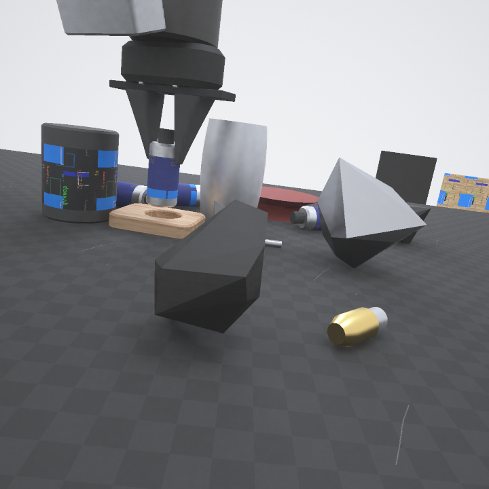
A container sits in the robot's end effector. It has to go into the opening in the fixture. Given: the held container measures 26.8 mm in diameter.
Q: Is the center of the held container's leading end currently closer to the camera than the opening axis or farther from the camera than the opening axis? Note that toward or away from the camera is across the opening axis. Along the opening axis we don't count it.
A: Closer
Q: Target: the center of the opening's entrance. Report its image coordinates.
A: [163, 213]
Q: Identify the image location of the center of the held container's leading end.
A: [161, 204]
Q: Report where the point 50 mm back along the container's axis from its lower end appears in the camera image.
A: [165, 148]
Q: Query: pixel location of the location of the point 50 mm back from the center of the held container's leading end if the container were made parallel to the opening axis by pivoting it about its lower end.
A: [165, 148]
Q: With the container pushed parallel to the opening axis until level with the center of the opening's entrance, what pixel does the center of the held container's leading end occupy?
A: [160, 218]
